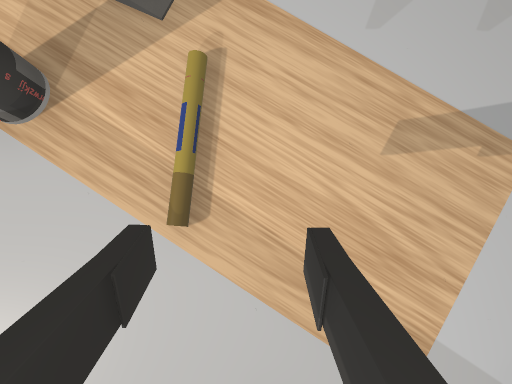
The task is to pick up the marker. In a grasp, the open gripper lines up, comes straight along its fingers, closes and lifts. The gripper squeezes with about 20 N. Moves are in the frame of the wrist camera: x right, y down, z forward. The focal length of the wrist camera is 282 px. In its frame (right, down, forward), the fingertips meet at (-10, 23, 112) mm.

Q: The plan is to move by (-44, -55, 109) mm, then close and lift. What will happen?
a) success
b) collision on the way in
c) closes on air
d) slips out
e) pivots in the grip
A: a

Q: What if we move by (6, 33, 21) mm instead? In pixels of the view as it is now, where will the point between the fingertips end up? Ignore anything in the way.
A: (246, 310)

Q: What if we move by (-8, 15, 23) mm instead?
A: (216, 270)

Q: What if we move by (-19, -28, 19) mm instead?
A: (193, 180)

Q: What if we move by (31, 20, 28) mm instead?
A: (297, 277)
